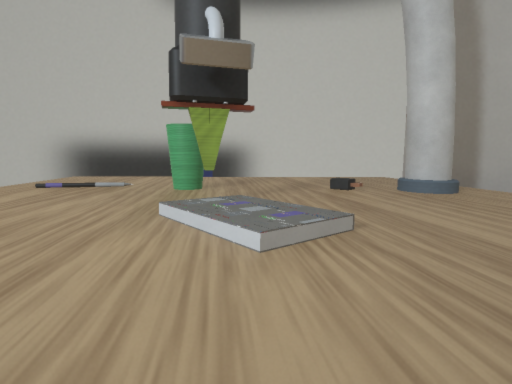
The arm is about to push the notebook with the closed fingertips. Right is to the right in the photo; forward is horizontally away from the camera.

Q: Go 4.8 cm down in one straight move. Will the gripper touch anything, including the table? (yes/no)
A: yes
